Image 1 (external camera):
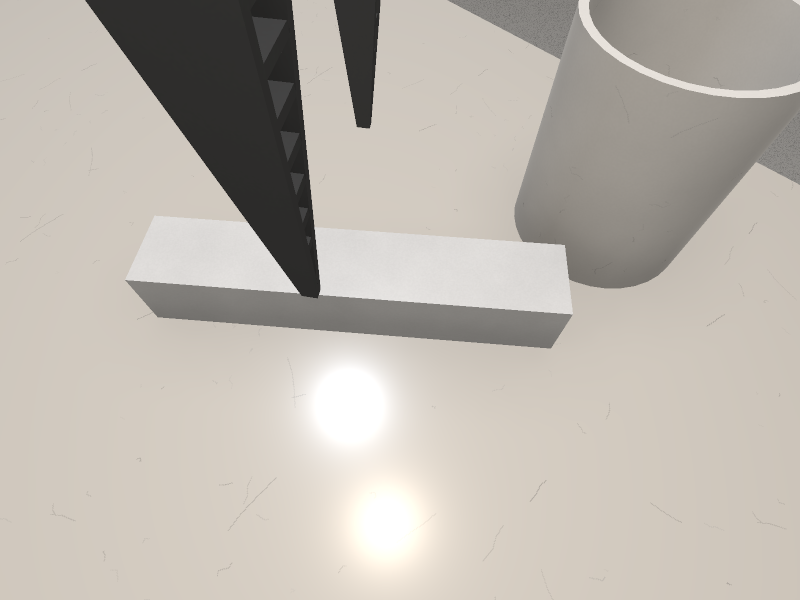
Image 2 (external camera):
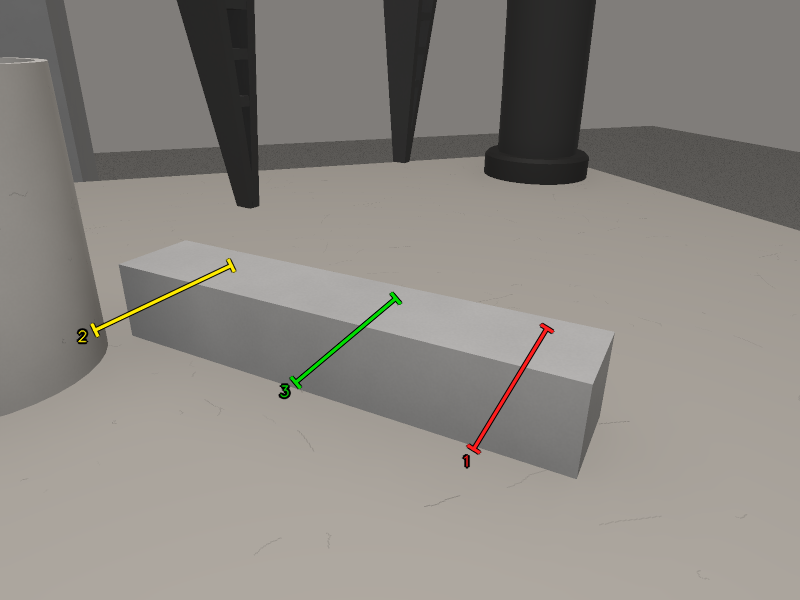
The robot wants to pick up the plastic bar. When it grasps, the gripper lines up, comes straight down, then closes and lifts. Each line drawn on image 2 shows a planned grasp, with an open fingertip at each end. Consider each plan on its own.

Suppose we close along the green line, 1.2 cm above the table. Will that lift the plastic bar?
Yes.

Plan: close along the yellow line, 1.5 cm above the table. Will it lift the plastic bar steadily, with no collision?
No.
